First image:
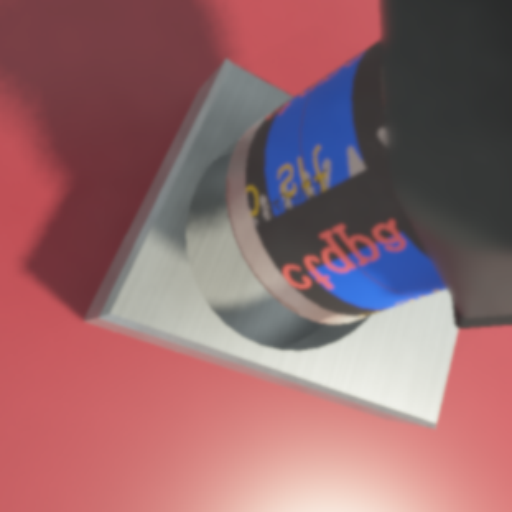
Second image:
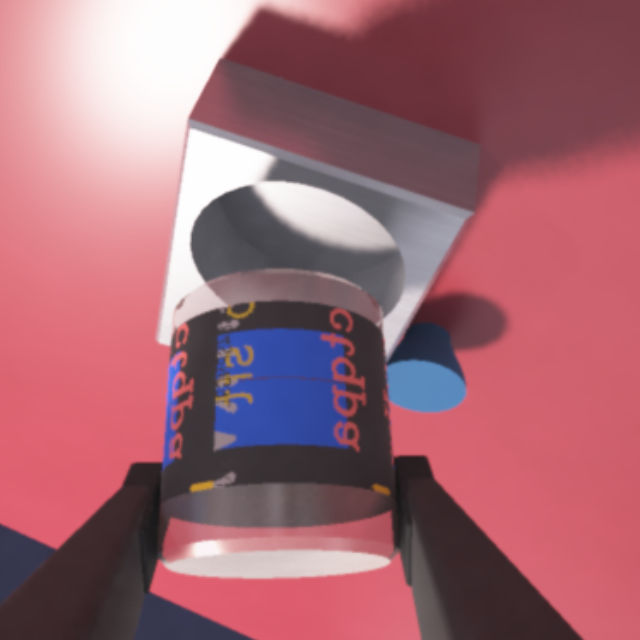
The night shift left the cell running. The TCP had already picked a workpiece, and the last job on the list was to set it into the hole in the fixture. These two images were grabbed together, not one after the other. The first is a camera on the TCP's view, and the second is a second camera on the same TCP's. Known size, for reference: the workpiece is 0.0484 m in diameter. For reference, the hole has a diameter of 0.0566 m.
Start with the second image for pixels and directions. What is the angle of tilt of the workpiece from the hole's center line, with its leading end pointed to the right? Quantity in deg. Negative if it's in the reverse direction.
-15
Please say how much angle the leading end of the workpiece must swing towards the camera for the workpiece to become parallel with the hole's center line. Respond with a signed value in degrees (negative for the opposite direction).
-12
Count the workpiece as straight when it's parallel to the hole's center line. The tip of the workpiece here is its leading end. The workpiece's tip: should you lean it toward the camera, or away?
away
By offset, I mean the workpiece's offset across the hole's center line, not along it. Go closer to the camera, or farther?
Farther.
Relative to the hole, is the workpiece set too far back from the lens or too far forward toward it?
Too far forward toward the lens, 5.5 mm.
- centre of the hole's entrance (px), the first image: [302, 233]
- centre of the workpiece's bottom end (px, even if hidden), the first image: [316, 215]
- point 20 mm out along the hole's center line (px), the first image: [338, 221]
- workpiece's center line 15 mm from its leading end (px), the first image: [363, 192]
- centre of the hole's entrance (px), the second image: [295, 267]
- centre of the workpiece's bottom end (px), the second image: [278, 313]
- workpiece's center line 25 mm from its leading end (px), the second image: [278, 417]
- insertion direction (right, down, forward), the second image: [0.20, -0.73, 0.65]
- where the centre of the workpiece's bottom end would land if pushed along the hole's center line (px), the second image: [296, 252]
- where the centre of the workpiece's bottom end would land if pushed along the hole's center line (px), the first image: [281, 228]
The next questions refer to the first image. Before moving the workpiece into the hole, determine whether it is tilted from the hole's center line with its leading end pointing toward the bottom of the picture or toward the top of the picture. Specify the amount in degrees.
down, 4°
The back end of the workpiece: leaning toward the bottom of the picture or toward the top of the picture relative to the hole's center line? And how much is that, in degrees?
up, 4°
